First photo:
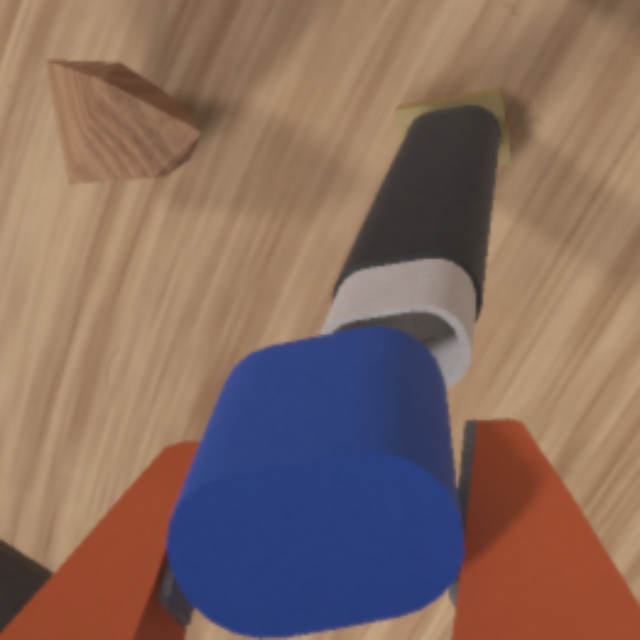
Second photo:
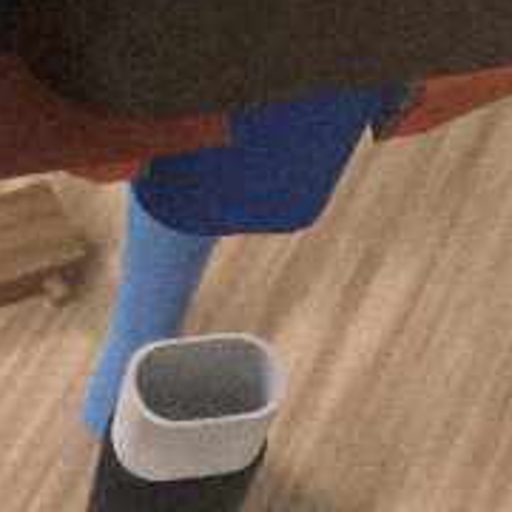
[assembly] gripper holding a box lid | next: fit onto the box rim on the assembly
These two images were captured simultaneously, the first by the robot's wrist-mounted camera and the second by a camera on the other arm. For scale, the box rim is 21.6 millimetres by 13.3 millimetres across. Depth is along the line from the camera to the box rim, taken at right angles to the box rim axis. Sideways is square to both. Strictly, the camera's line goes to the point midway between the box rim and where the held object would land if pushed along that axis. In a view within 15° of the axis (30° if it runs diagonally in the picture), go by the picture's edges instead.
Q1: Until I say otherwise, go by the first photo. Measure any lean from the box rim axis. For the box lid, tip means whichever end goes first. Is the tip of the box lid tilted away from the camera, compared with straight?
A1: Yes

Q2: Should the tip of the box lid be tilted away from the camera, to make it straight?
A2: No

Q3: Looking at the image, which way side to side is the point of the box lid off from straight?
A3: Left

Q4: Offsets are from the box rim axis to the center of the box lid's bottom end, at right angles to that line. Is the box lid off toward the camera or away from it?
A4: toward

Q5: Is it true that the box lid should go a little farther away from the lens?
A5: Yes

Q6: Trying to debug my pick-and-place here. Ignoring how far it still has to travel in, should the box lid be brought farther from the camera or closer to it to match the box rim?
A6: Farther

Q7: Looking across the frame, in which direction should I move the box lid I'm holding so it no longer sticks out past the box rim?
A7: To the right.

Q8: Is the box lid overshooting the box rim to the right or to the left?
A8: left

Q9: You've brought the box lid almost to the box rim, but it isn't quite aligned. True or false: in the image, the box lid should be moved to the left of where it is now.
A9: False
